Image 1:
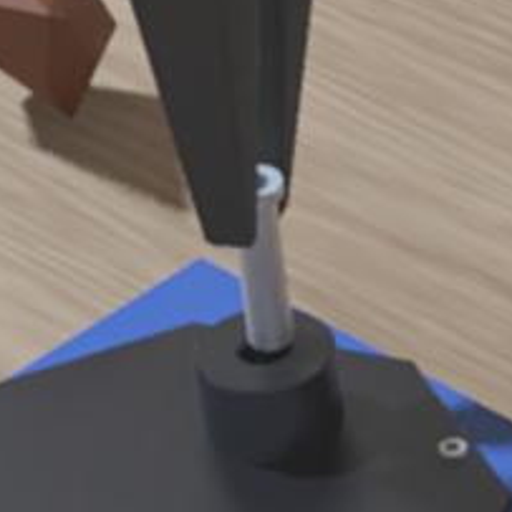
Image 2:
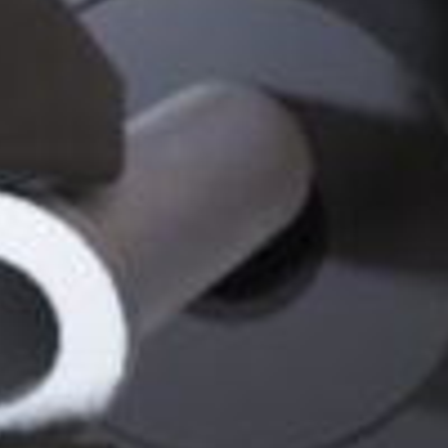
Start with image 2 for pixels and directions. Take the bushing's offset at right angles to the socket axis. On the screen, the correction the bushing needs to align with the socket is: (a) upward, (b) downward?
(b) downward

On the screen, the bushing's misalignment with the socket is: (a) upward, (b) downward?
(a) upward
